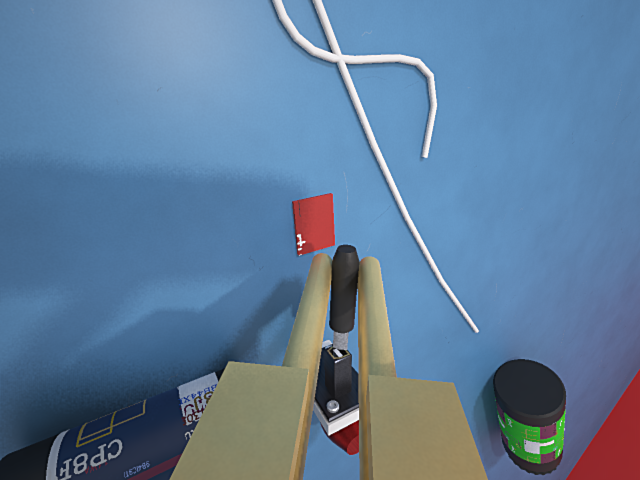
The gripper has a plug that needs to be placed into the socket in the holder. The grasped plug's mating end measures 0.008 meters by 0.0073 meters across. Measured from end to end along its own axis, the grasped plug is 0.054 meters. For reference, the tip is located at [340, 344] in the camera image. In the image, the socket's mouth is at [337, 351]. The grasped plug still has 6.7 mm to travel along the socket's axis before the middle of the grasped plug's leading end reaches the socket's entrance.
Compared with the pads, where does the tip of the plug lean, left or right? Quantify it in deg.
0.0°
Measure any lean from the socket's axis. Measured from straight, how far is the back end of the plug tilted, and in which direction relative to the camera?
1.8°, away from the camera
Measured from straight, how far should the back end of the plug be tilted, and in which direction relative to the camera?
1.8°, toward the camera
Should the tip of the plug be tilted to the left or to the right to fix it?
The tip should be tilted to the right.
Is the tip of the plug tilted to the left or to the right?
The tip is tilted to the left.
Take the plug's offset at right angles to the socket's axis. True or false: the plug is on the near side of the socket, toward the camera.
True
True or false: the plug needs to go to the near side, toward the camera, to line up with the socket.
False
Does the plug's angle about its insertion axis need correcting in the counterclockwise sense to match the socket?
Yes.
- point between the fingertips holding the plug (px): [345, 269]
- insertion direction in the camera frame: [0.02, 0.92, 0.39]
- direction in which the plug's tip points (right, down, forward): [-0.03, 0.93, 0.37]
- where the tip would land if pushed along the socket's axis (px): [340, 354]
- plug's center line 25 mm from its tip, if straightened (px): [340, 303]
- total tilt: 3.6°
